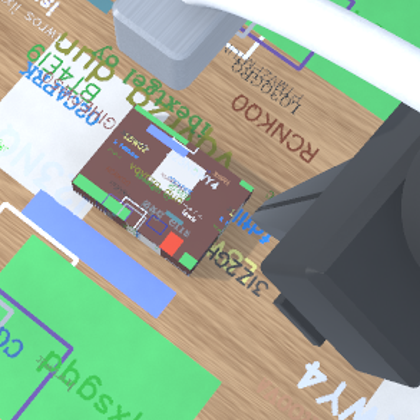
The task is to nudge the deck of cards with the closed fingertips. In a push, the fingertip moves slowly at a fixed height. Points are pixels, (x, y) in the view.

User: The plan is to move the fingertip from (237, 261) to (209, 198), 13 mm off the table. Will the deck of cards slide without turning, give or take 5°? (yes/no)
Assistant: no
